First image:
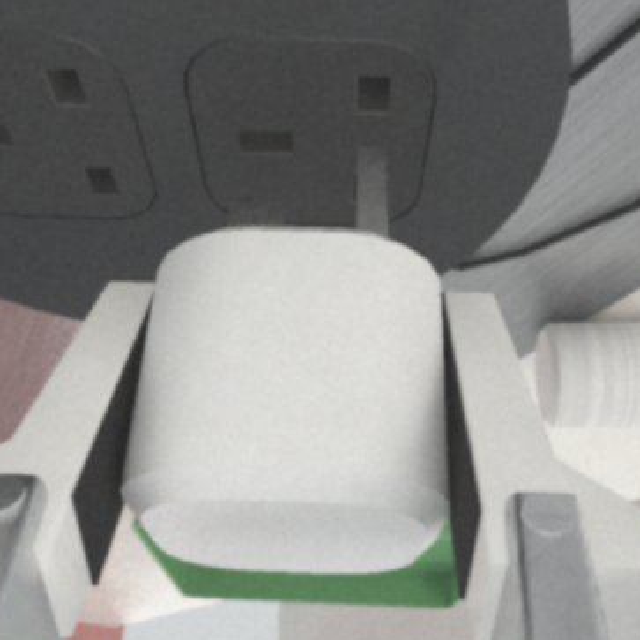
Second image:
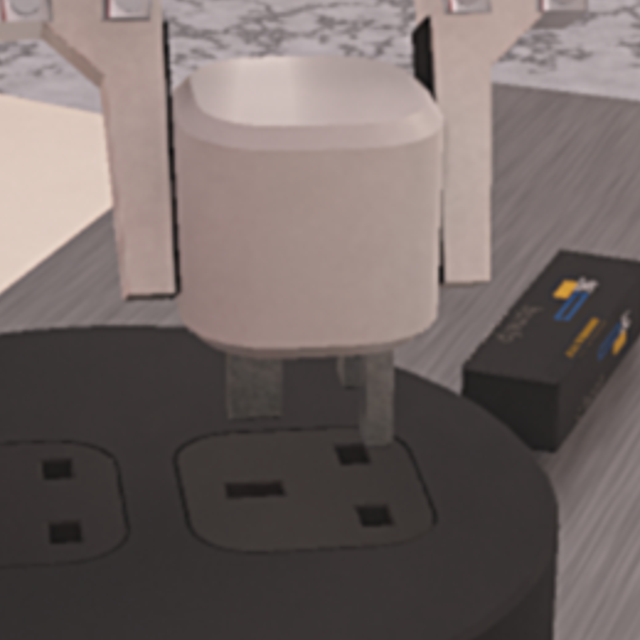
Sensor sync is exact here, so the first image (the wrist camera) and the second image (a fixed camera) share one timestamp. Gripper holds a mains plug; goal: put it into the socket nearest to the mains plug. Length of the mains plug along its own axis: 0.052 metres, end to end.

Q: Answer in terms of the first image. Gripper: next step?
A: It's lined up and straight, so push it straight in.
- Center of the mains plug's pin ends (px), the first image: (306, 206)
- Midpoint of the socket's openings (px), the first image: (311, 145)
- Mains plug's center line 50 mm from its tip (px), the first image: (287, 527)
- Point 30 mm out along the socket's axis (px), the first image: (302, 301)
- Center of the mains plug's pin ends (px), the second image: (302, 412)
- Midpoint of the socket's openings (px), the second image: (302, 486)
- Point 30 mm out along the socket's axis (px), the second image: (304, 307)
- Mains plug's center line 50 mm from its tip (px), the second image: (306, 101)
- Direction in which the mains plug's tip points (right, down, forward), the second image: [-0.03, 0.92, 0.40]
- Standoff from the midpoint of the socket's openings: 12.6 mm
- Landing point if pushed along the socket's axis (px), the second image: (301, 486)
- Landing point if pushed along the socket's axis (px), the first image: (310, 145)
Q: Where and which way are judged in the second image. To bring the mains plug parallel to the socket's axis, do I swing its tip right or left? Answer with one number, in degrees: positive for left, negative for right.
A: 0
